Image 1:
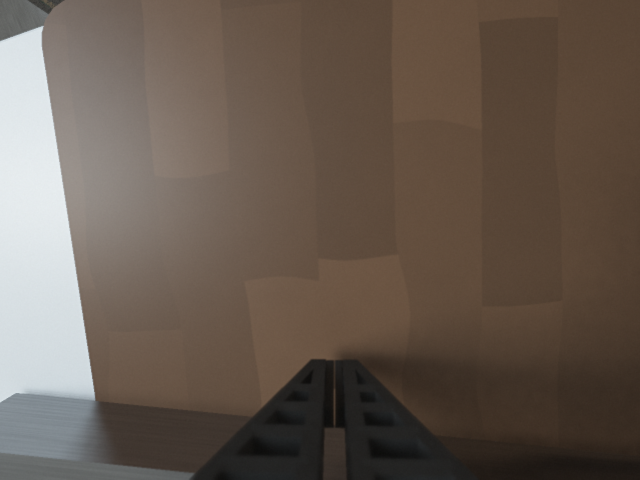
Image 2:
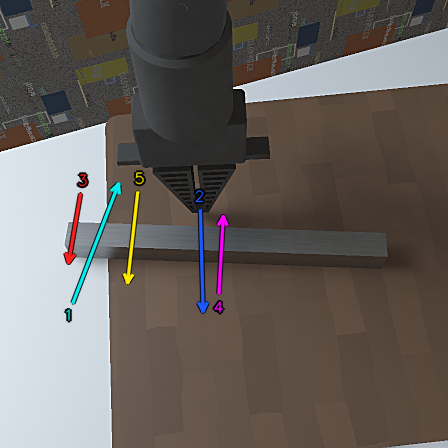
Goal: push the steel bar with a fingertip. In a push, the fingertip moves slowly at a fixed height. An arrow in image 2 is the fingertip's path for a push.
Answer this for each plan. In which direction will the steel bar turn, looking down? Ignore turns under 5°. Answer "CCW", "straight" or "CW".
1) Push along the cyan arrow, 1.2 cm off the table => CW
